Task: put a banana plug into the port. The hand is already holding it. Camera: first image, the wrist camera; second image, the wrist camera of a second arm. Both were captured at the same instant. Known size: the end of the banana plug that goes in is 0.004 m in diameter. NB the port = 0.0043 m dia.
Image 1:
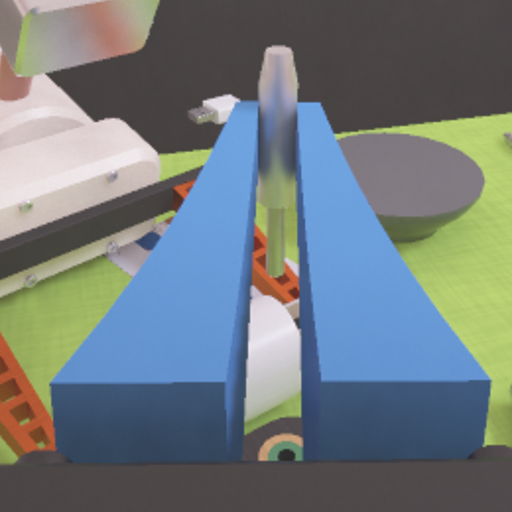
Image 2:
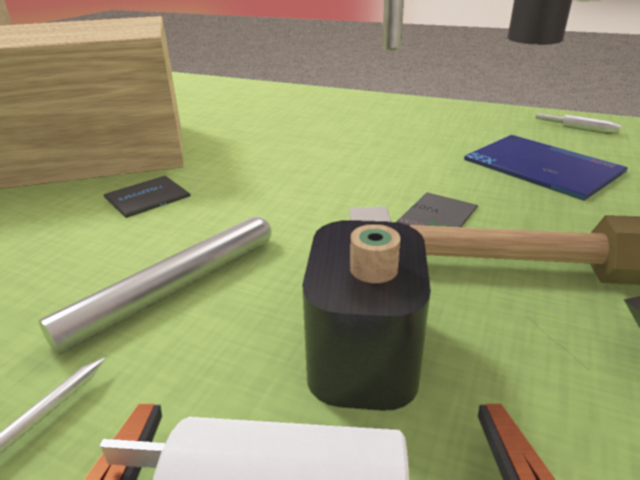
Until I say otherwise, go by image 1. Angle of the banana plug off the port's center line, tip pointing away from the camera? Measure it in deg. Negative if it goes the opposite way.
0
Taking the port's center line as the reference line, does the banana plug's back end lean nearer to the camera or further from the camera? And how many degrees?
0 degrees
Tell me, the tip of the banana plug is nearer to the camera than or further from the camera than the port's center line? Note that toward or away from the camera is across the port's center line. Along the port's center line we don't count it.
further
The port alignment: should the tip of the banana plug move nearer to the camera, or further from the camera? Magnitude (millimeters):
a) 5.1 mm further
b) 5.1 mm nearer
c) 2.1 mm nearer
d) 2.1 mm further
c
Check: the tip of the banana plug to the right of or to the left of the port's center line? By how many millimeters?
3.2 mm left
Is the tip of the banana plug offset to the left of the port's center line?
yes
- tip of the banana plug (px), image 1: [275, 273]
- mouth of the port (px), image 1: [286, 456]
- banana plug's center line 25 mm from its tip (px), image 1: [277, 168]
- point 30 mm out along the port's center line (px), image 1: [288, 349]
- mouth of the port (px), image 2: [375, 237]
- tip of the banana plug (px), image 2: [391, 48]
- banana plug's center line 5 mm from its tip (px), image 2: [392, 22]
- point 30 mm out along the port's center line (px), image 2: [380, 127]
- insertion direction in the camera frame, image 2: [0.02, 0.85, 0.53]
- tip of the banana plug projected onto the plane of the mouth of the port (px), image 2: [380, 244]
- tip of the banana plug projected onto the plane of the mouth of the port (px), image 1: [272, 448]
